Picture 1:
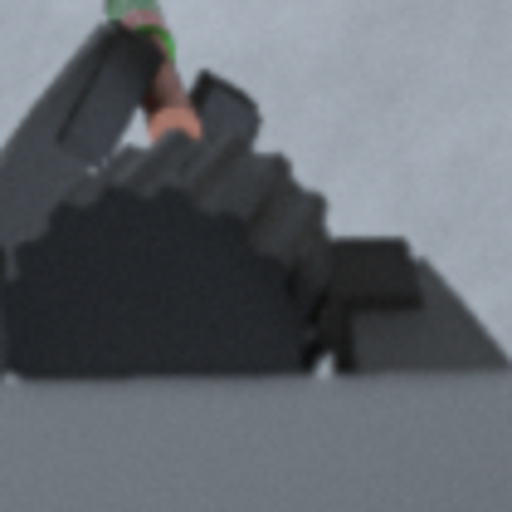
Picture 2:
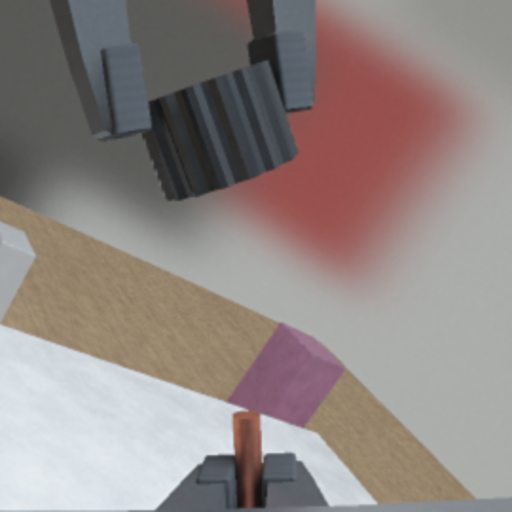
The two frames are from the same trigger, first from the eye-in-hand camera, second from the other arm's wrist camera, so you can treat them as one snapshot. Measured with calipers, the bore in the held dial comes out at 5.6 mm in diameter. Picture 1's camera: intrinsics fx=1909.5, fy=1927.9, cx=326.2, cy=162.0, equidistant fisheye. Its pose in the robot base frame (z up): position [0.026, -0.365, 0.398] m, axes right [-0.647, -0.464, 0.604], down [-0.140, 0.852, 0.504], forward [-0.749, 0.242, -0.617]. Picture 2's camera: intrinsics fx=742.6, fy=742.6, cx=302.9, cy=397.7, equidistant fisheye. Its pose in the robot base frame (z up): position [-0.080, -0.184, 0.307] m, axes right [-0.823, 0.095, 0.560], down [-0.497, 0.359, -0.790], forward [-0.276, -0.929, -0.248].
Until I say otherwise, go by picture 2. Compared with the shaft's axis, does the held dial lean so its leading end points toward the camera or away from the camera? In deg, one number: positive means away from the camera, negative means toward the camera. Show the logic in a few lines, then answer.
If it were straight, the held dial would be seen about 91° from end-on
It's seen about 82° from end-on
Its rear end leans 91 - 82 = 9° toward the camera, so its leading end points away from the camera
=> 9

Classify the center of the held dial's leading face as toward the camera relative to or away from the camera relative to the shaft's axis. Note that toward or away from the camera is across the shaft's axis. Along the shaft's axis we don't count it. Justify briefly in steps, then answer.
Picture 2: leading end at x=231, y=175, shaft at x=246, y=414
Picture 1: leading end at x=203, y=271, shaft at x=174, y=132
Let g be the gap along the axis, d the offset away from picture 2's camera, and s the offset to the right in picture 2
s ≈ -0.7 mm
In picture 2 it looks 41.3 mm out along the axis: 0.95 g + 0.3 d = 41.3
In picture 1 it looks 11.5 mm out along the axis: 0.25 g - 0.69 d + 0.68 s = 11.5
Solving: g = 43.9 mm, d = -1.4 mm
=> Toward

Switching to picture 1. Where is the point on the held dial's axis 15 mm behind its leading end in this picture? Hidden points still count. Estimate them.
x=157, y=333

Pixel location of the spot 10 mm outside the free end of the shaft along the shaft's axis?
x=182, y=157

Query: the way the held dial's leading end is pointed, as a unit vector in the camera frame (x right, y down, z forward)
[0.17, -0.25, 0.95]

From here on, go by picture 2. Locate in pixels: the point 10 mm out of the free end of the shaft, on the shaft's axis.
x=243, y=362

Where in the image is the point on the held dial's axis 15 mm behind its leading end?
x=203, y=94

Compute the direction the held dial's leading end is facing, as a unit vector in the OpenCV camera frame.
[0.30, 0.85, 0.43]

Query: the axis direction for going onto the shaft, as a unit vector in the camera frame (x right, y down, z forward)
[0.03, 0.96, 0.28]

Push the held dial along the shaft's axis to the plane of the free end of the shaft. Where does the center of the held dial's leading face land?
x=242, y=416

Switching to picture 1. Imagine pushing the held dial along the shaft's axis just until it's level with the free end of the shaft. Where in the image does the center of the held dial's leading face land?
x=162, y=140
